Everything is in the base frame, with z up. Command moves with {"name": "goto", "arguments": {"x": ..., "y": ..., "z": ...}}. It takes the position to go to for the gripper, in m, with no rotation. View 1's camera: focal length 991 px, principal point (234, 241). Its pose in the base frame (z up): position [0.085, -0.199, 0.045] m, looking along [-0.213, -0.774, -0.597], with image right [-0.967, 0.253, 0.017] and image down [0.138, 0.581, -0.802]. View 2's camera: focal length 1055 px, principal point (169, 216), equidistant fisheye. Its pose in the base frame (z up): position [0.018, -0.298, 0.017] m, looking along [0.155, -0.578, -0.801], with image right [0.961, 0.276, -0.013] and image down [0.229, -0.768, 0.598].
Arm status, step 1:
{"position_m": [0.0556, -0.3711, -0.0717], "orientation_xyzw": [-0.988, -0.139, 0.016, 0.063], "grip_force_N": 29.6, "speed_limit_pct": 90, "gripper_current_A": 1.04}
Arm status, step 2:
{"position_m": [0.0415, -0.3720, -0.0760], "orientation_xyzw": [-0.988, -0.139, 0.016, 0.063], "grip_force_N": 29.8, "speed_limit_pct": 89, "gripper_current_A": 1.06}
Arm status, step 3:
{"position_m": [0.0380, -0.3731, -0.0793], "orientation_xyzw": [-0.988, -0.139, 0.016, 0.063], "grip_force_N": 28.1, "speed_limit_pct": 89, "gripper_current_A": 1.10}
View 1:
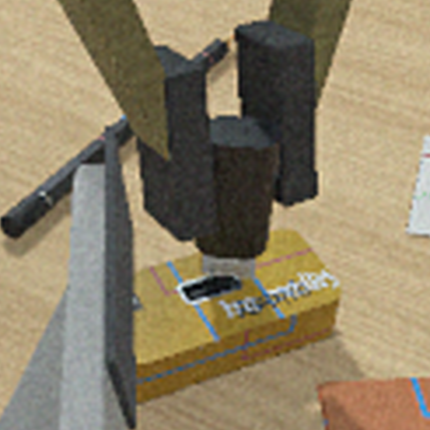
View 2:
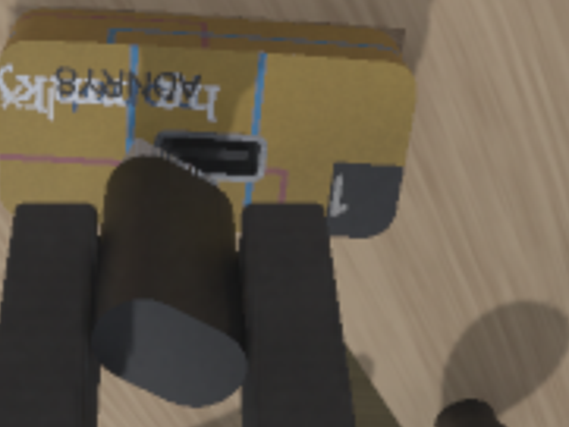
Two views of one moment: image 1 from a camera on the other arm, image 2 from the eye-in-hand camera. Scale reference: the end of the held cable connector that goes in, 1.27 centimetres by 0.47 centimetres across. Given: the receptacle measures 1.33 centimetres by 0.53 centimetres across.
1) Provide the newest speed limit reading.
89%
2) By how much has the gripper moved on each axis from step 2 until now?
[-0.0035, -0.0011, -0.0033]
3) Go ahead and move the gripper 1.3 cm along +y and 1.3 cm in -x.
{"name": "goto", "arguments": {"x": 0.0250, "y": -0.3601, "z": -0.0793}}
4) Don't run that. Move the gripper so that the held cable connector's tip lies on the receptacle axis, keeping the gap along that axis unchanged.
{"name": "goto", "arguments": {"x": 0.0427, "y": -0.3702, "z": -0.0795}}
